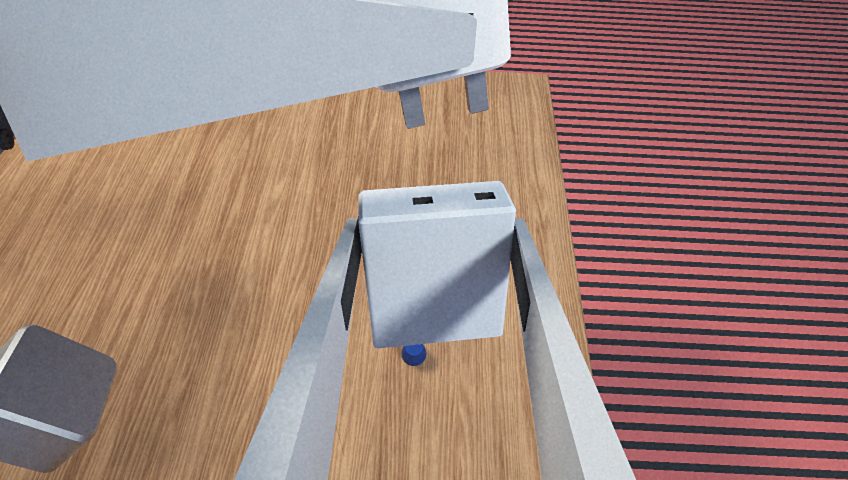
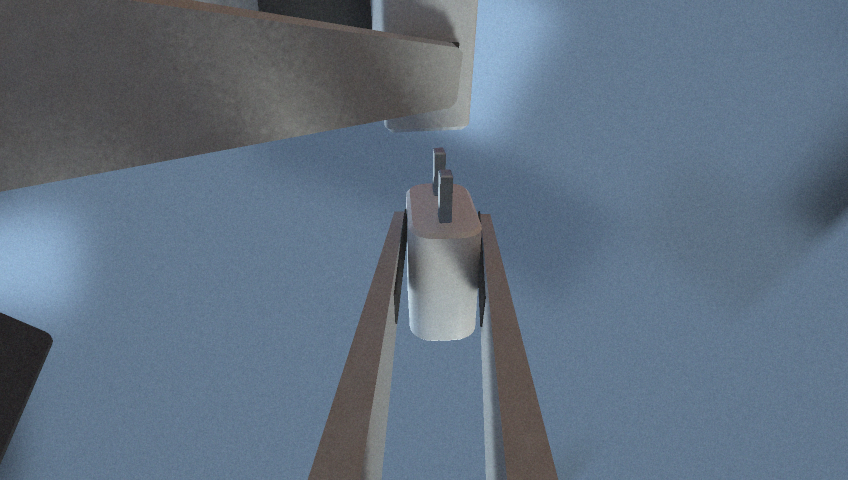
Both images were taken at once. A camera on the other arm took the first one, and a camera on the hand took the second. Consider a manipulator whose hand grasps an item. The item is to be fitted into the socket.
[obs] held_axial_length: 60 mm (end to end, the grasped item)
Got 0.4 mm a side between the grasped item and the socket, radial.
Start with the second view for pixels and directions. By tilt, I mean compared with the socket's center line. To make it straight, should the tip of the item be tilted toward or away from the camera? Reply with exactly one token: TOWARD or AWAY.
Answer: TOWARD
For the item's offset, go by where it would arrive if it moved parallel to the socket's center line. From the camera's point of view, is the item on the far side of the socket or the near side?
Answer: The far side
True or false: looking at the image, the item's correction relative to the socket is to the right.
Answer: False
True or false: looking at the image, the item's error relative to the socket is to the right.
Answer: True
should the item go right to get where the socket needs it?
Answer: no
